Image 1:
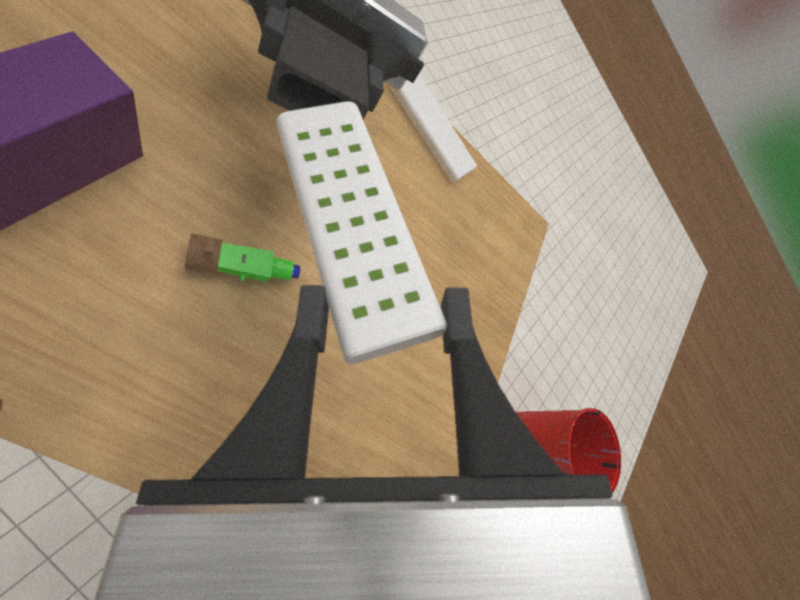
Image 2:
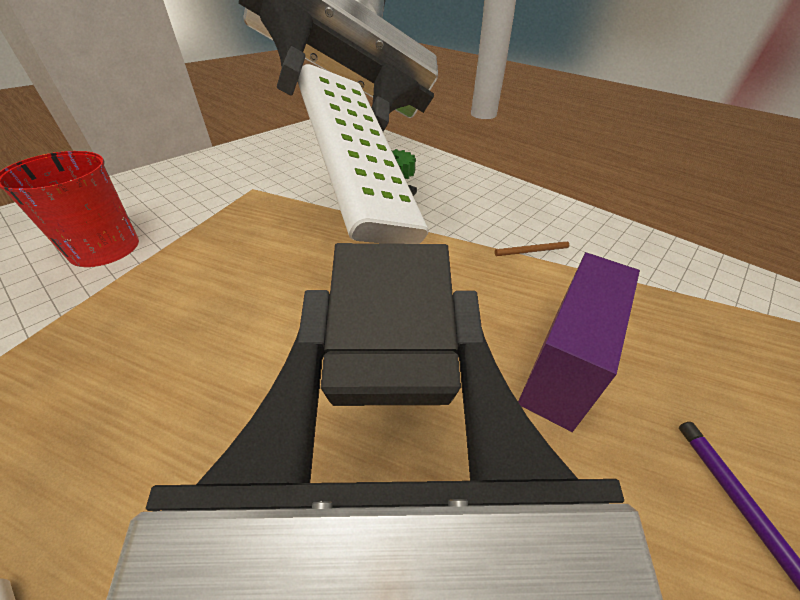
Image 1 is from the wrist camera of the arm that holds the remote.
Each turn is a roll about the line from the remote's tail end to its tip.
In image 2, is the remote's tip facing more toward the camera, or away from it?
Toward
